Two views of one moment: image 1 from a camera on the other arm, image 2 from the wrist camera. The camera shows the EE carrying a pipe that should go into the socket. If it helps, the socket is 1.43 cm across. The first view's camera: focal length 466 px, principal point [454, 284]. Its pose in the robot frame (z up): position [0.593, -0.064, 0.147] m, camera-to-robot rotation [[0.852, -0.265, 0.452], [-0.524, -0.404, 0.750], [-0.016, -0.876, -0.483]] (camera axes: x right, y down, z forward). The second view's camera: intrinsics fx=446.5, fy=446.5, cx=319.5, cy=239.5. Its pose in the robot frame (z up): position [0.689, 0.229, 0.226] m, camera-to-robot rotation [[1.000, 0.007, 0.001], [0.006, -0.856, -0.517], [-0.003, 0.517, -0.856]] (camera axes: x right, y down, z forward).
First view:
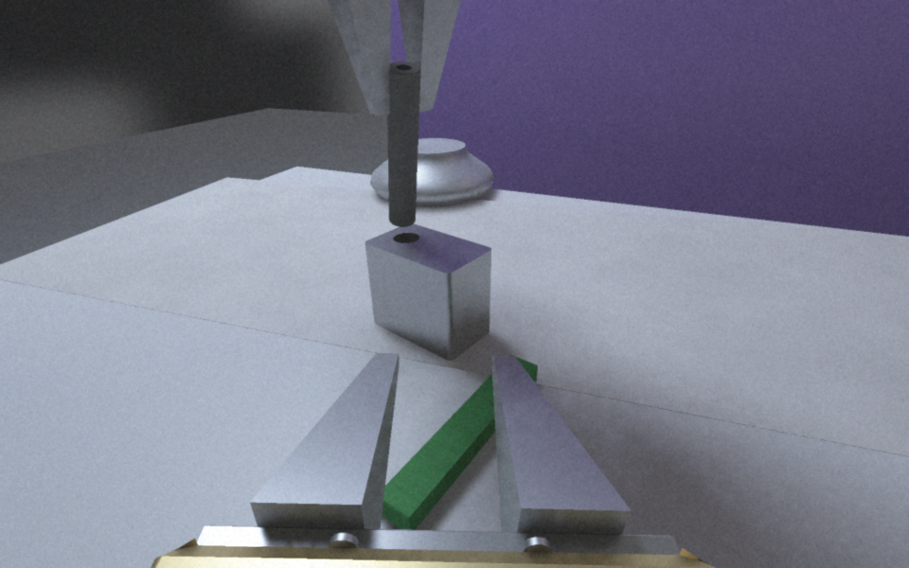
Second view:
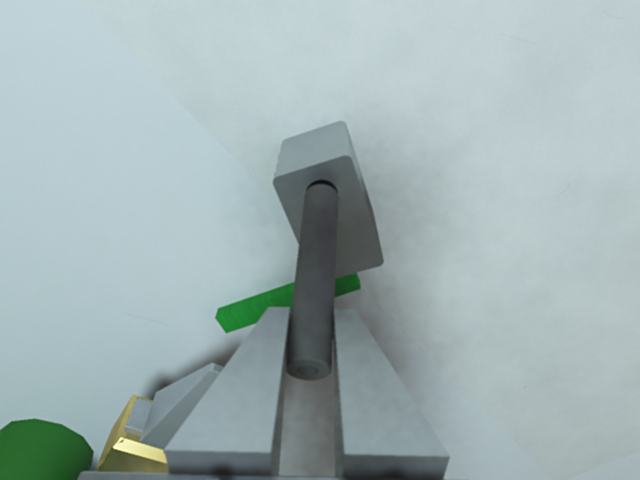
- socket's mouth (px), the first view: [406, 237]
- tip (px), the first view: [402, 219]
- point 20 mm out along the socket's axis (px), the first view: [403, 201]
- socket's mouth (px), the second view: [321, 194]
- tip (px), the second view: [321, 197]
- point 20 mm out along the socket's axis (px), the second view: [321, 216]
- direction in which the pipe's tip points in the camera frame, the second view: [0.06, -0.73, 0.68]
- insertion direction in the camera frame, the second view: [0.00, -0.52, 0.86]
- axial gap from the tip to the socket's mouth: 9.6 mm
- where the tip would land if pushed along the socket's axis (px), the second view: [321, 187]
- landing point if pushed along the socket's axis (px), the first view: [403, 235]
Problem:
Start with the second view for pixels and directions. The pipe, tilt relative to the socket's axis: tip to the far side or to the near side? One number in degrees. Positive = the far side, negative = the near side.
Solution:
-16
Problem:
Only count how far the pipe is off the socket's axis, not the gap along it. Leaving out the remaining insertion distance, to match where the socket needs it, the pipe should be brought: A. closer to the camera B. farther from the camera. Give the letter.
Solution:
B
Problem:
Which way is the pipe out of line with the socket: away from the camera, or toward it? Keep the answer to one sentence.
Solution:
It is out of line toward the camera.
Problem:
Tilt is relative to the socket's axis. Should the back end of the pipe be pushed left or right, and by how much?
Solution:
Right, 3°
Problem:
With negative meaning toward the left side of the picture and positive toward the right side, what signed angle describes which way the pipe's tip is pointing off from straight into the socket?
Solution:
+3°
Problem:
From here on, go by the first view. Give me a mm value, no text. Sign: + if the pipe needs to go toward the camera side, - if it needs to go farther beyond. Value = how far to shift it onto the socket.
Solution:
3.0
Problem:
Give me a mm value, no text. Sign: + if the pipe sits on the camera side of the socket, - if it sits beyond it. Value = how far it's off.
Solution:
-3.0
